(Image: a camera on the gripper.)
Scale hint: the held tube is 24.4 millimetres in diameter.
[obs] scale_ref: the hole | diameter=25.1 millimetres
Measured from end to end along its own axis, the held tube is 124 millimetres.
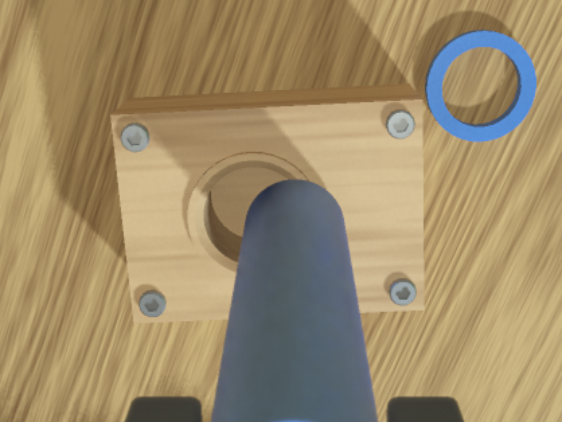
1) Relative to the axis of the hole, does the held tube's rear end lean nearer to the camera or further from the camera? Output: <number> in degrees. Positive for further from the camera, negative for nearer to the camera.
1
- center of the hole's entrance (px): [253, 219]
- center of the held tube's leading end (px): [294, 228]
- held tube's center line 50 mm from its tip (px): [294, 300]
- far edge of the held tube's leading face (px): [290, 275]
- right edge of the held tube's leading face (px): [344, 231]
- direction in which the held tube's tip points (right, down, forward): [0.00, -0.35, 0.94]
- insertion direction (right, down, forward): [0.00, -0.33, 0.94]
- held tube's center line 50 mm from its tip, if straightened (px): [294, 296]
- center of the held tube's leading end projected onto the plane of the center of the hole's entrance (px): [294, 224]
